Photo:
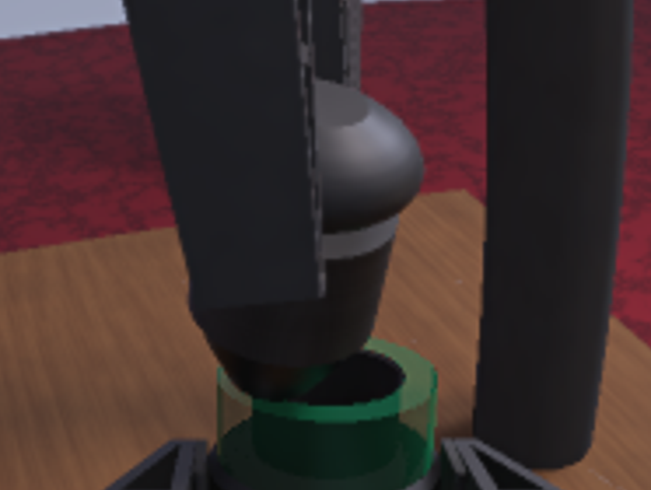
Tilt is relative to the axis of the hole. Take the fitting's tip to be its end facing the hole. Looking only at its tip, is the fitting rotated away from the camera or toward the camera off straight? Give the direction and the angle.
Away from the camera, 16°
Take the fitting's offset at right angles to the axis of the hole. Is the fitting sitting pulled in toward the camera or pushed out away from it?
Pulled in toward the camera, 4.8 mm.
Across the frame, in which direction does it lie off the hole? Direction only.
left
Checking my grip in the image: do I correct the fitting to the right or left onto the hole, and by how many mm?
Right, 8.1 mm
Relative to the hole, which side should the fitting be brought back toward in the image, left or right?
Right
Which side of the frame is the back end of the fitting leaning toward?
Right
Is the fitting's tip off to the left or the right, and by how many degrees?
The left, 8°
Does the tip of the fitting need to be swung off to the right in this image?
Yes.
